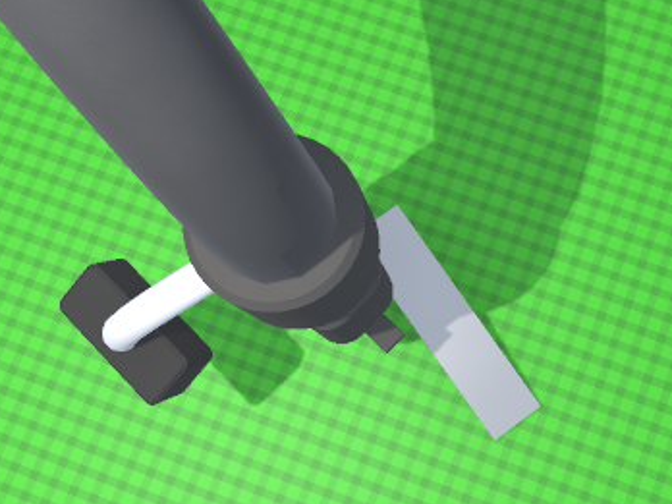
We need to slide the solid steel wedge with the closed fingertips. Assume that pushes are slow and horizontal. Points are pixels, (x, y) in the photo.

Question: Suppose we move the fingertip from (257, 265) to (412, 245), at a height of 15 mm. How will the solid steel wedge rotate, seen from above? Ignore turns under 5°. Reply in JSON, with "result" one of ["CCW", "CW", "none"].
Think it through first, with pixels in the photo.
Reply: In the photo, it goes mostly right.
The center of mass is at (427, 297).
The push's line passes above the center of mass.
Pushing right, above the center of mass, turns it clockwise.
Answer: {"result": "CW"}
